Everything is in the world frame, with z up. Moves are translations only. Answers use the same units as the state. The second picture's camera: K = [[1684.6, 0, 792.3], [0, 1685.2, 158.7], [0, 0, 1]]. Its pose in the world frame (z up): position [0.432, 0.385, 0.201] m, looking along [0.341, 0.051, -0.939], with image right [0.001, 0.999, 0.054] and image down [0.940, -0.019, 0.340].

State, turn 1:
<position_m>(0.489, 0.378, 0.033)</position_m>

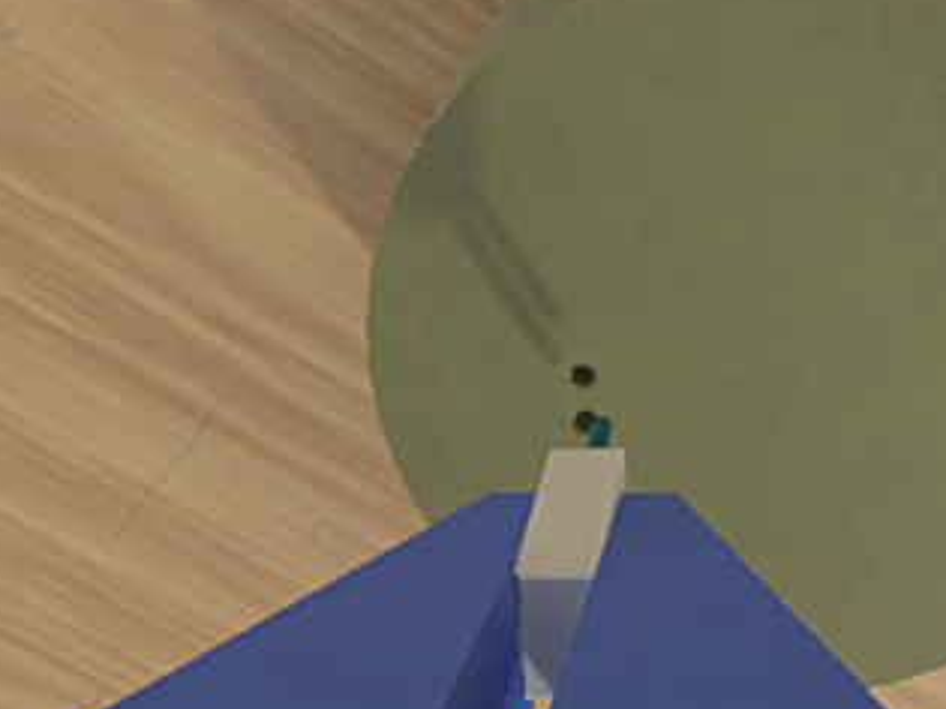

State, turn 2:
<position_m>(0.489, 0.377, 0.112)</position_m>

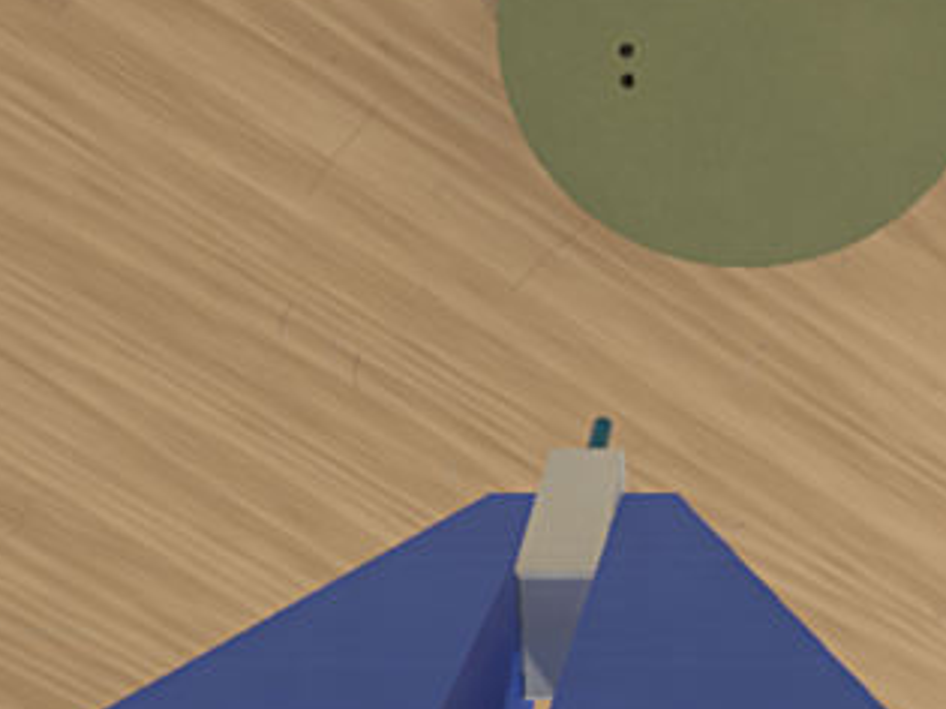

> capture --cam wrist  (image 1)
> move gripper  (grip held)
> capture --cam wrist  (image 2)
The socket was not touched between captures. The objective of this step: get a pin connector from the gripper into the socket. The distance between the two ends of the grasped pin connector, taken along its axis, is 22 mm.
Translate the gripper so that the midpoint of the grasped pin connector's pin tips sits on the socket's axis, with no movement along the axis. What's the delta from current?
(-0.001, -0.002, 0.000)
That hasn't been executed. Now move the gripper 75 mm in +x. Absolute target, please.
(0.564, 0.377, 0.112)
